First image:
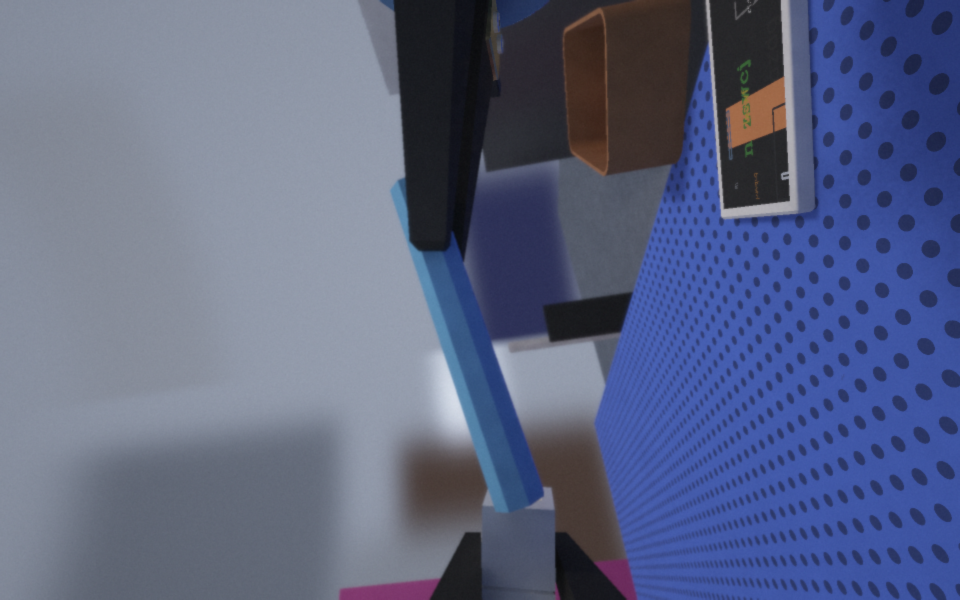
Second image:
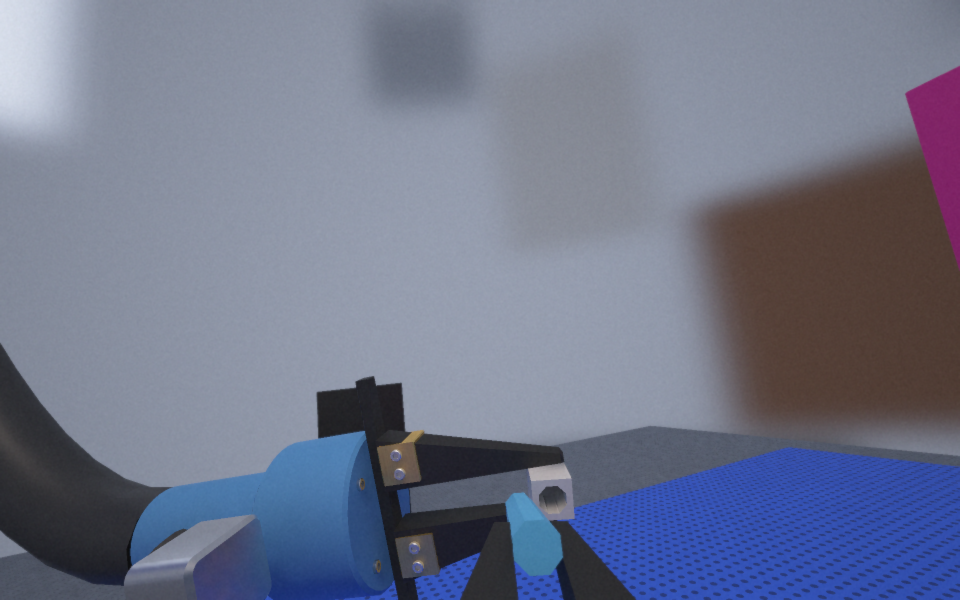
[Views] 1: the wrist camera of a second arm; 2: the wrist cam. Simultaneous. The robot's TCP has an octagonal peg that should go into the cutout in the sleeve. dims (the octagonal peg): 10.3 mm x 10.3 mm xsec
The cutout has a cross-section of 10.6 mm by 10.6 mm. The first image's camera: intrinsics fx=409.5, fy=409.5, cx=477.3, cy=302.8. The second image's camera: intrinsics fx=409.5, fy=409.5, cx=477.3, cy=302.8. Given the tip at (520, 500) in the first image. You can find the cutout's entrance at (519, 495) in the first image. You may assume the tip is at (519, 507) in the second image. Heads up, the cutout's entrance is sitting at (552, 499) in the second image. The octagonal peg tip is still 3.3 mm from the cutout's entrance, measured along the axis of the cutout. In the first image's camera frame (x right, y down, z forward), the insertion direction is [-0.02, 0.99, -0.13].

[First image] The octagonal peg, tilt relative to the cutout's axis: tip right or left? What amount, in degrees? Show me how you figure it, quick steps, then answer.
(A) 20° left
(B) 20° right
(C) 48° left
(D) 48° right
Tip at (520, 500)
50 mm back along its center line: (443, 276)
If it were straight, that would be at (520, 261)
The difference has a component of 77.5 px left
At about 4.46 px/mm, that's 77.5 / 4.46 = 17.4 mm
Its back end leans asin(17.4 / 50) = 20° that way, so its tip points right
Final answer: B
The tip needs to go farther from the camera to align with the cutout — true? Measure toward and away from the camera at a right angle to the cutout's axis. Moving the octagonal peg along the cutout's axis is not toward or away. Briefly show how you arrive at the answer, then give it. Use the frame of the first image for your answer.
The first image: tip at (520, 500), cutout at (519, 495)
The second image: tip at (519, 507), cutout at (552, 499)
Let g be the gap along the axis, d the offset away from the first image's camera, and s the offset to the right in the first image
s ≈ 0.2 mm
In the first image it looks -0.8 mm out along the axis: 0.95 g + 0.3 d = -0.8
In the second image it looks -12.9 mm across the axis (right is positive): 0.98 d - 0.22 s = -12.9
Solving: g = 3.3 mm, d = -13.1 mm
Final answer: yes
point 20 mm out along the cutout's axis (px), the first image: (519, 408)
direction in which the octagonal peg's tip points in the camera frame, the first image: [0.33, 0.93, -0.17]
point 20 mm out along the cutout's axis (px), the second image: (562, 528)
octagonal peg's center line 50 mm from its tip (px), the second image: (529, 529)
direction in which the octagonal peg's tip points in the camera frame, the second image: [0.04, 0.35, 0.93]
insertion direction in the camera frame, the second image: [0.02, 0.01, 1.00]
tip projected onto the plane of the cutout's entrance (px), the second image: (518, 503)
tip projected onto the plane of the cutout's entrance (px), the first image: (520, 517)
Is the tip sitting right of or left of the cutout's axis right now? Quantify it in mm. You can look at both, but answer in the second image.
left, 13.1 mm
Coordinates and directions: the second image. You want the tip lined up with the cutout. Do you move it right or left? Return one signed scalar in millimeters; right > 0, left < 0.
13.1
